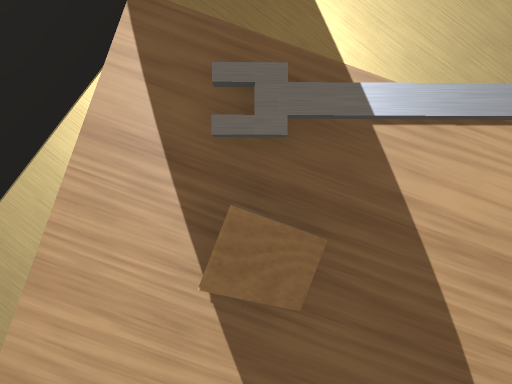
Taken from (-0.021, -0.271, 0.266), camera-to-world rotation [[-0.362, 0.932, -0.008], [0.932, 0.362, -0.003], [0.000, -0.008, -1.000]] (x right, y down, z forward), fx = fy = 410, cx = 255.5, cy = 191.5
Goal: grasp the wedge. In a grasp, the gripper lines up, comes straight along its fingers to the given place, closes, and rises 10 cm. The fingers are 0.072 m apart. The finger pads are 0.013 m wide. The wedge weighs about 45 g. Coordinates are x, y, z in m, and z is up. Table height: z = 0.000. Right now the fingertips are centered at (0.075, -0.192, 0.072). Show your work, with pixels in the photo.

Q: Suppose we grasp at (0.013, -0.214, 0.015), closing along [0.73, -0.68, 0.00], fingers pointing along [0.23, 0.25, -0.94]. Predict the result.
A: Open fingertips: (270, 306) and (376, 255)
Their height above the table: 0.015 m
Way in: a finger hits the wedge at (247, 300).
Answer: A finger hits the wedge on the way in.
